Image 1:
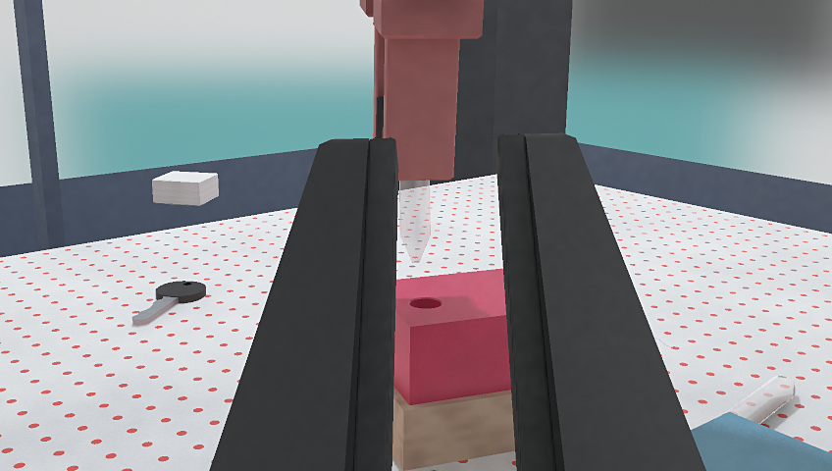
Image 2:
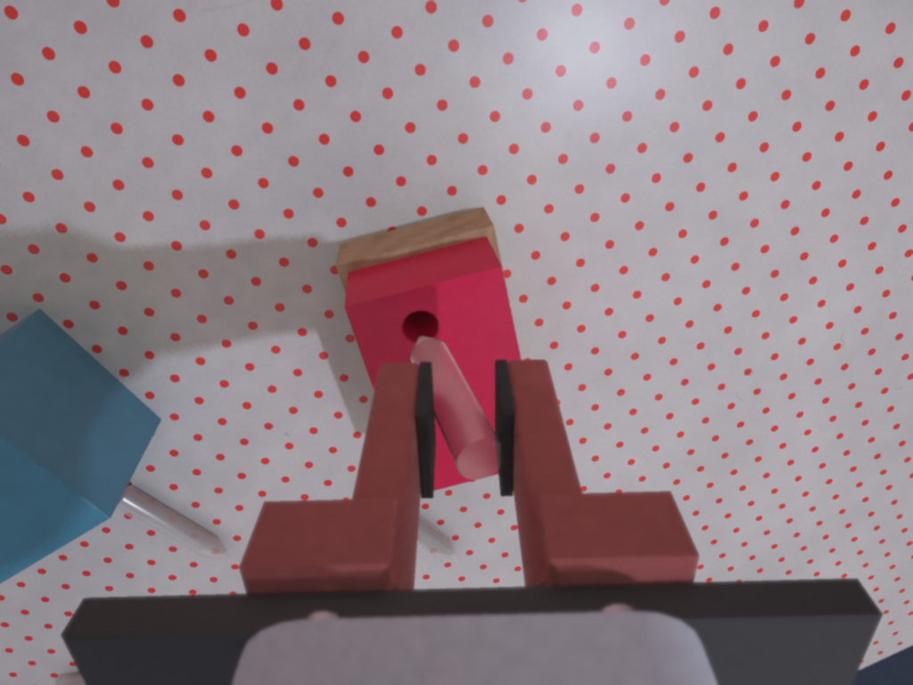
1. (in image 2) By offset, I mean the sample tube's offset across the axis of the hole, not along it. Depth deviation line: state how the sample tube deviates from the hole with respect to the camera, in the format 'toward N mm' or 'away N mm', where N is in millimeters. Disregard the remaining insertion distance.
toward 3 mm
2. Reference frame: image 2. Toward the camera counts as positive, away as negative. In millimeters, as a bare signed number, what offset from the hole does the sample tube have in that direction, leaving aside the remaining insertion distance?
3
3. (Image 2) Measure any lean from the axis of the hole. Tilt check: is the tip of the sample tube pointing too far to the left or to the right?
left
